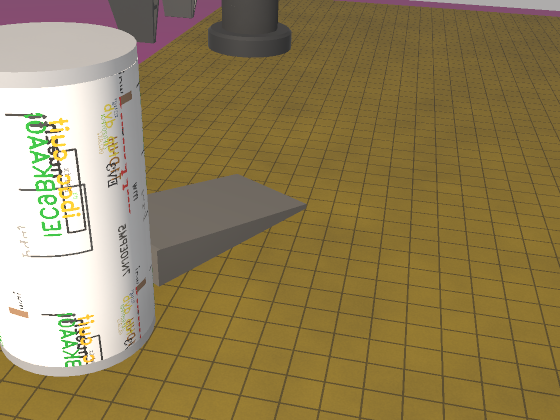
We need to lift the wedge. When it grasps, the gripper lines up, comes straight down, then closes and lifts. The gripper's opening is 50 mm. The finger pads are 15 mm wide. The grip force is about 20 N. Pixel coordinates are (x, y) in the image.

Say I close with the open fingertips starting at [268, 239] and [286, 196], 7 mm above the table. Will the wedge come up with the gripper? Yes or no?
No
